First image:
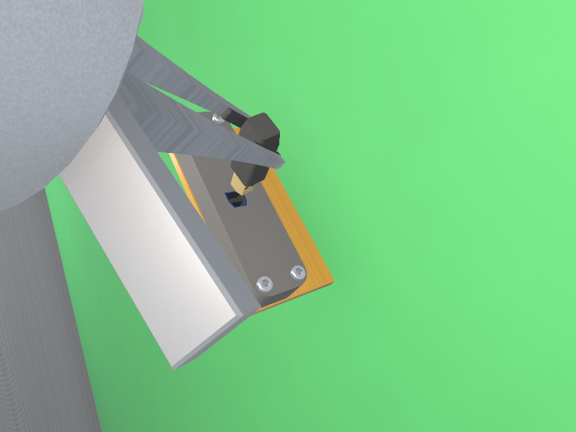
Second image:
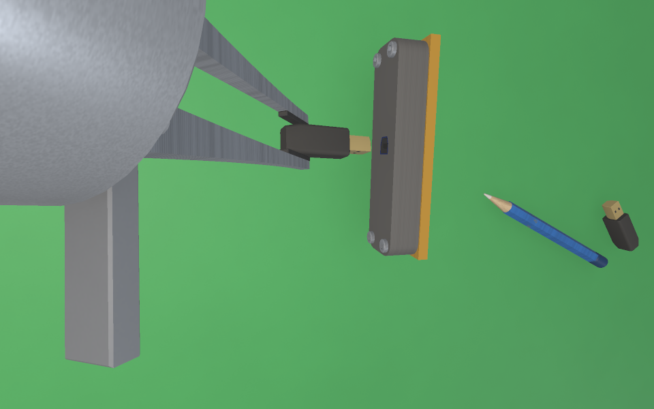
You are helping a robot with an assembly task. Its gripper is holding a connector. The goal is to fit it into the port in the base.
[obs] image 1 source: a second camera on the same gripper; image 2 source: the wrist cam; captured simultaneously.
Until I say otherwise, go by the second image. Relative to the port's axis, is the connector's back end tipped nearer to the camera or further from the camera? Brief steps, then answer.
If it were straight, the connector would be seen about 70° from end-on
It's seen about 59° from end-on
Its back end leans 70 - 59 = 11° nearer to the camera, so its tip points further from the camera
Final answer: Nearer

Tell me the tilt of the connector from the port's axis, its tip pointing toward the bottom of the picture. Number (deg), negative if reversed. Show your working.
Tip at (366, 145)
30 mm back along its center line: (308, 141)
If it were straight, that would be at (305, 143)
The difference has a component of 2.7 px toward the top of the picture
At about 2.24 px/mm, that's 2.7 / 2.24 = 1.2 mm
Its back end leans asin(1.2 / 30) = 2° that way, so its tip points toward the bottom of the picture
Final answer: +2

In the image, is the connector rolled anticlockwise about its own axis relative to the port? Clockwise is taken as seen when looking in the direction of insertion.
Yes
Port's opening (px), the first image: (236, 198)
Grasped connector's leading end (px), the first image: (242, 187)
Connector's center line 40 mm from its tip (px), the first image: (262, 129)
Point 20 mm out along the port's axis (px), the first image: (252, 172)
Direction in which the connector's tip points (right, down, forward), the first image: [-0.28, 0.46, 0.84]
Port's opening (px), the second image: (384, 145)
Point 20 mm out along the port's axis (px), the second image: (345, 144)
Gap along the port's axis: 9.3 mm
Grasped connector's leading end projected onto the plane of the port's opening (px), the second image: (384, 146)
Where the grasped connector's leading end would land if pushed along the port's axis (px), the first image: (235, 198)

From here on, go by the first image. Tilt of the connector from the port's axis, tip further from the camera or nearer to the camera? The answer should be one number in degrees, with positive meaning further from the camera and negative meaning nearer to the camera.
+10
